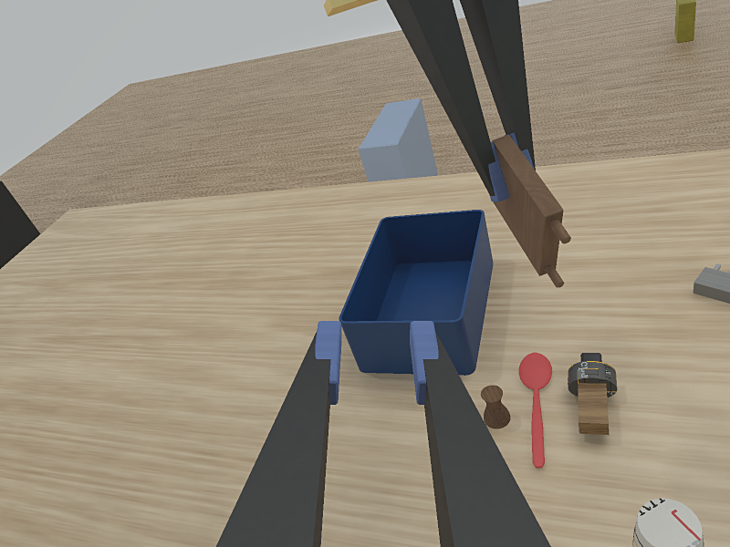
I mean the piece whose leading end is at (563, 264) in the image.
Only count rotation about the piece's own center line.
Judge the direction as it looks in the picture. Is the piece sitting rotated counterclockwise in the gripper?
yes
